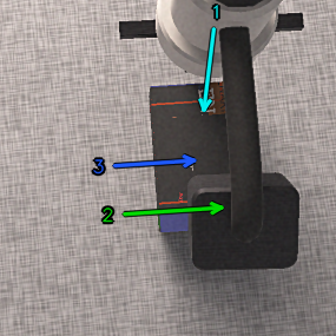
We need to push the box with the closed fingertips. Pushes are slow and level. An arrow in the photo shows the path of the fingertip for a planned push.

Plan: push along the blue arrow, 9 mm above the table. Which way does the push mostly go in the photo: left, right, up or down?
right

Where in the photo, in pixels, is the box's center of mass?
(201, 157)

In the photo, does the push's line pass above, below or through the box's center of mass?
Through it

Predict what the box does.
It slides along with almost no turn.
